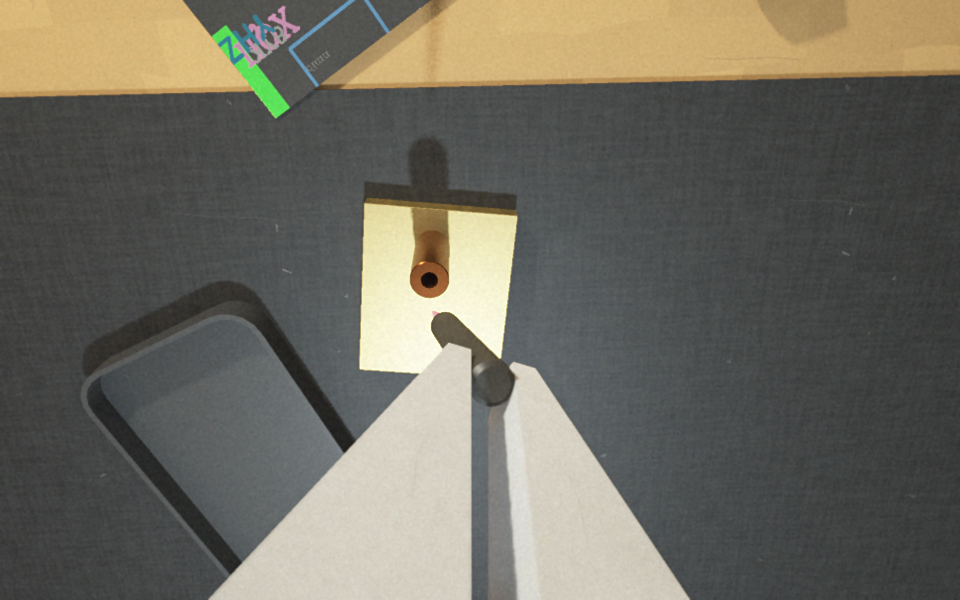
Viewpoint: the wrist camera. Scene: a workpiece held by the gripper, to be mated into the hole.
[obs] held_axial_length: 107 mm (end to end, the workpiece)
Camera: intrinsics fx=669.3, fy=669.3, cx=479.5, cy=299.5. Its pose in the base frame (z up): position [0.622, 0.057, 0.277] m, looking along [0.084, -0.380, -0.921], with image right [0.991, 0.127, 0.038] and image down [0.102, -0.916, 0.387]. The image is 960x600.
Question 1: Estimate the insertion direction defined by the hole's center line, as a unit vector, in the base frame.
[0.00, 0.00, -1.00]

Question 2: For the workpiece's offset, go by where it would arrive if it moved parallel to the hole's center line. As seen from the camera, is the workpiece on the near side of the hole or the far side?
far

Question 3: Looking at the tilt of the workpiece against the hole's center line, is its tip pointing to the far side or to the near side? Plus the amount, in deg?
17.5° to the far side

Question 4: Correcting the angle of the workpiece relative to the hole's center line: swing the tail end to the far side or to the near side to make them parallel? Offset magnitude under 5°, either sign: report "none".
Far side

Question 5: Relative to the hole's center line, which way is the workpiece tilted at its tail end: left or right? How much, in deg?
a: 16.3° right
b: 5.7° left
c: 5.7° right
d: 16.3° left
c

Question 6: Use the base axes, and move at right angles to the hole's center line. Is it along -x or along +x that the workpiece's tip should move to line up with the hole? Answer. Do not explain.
-x

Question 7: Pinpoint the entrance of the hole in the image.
x=429, y=280

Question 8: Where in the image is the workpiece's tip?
x=433, y=312

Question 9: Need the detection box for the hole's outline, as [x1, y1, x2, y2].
[420, 272, 438, 288]

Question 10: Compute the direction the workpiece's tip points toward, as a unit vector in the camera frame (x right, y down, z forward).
[-0.16, -0.10, 0.98]

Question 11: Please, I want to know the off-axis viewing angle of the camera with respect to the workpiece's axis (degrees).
8.7

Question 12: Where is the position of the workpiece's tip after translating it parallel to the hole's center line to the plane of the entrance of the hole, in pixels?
x=435, y=282
